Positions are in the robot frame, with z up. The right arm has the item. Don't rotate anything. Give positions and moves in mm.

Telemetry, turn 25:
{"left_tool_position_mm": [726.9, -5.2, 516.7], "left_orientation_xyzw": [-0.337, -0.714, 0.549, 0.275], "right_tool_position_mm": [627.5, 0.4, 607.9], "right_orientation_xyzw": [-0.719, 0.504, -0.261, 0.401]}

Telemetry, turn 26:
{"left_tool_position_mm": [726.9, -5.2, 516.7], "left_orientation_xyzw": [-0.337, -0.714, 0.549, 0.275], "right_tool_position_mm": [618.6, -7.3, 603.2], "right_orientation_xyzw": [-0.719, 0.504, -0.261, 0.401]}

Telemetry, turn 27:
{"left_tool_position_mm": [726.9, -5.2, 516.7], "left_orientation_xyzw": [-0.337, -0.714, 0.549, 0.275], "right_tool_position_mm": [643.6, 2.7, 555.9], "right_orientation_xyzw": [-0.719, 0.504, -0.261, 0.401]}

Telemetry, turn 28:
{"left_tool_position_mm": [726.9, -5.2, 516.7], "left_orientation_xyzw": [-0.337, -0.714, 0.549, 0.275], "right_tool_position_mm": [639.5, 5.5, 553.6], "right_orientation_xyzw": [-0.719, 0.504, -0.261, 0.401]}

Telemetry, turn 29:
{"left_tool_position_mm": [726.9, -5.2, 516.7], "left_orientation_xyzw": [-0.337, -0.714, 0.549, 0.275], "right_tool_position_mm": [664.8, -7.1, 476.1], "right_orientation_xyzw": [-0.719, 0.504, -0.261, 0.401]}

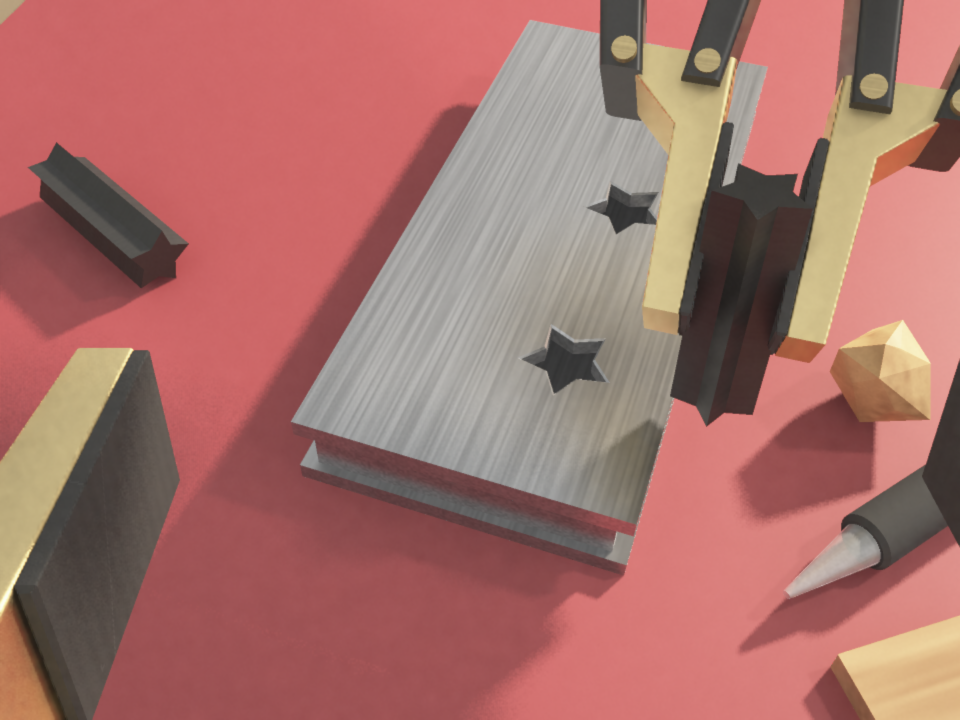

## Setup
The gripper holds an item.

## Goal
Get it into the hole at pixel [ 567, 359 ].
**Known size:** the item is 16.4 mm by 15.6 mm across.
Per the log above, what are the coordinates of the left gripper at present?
[726.9, -5.2, 516.7]
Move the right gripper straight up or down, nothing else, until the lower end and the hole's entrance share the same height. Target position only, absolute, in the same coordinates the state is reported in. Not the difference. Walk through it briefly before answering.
Now at [664.8, -7.1, 476.1]
Move by [0.0, 0.0, -7.3]
x: 664.8 + 0.0 = 664.8
y: -7.1 + 0.0 = -7.1
z: 476.1 - 7.3 = 468.8
So: [664.8, -7.1, 468.8]
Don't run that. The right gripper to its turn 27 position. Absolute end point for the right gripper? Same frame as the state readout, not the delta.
[643.6, 2.7, 555.9]
